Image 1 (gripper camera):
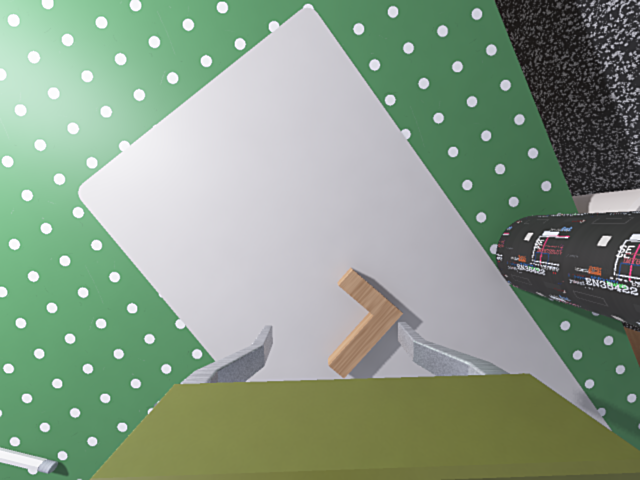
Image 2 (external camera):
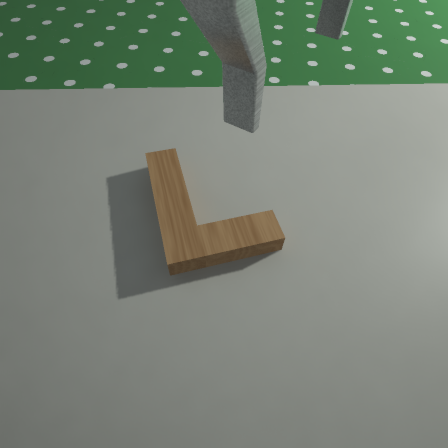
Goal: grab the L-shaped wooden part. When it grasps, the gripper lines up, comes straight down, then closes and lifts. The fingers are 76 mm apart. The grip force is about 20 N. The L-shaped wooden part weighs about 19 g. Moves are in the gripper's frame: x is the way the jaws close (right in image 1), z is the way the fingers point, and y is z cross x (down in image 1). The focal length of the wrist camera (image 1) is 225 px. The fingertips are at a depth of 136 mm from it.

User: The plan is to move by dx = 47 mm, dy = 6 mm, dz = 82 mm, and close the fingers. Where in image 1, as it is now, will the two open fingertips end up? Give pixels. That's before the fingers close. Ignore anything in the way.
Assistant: [338, 297] and [415, 295]

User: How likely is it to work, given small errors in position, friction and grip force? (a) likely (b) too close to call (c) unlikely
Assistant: a

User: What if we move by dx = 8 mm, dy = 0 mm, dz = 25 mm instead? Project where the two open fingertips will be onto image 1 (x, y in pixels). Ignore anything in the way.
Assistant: [290, 317] and [396, 314]

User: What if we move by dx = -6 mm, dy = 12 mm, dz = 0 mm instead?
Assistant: [263, 354] and [388, 351]

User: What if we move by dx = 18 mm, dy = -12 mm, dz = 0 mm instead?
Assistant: [301, 313] and [427, 310]

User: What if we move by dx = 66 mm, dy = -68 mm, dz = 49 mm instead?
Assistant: [363, 220] and [457, 218]
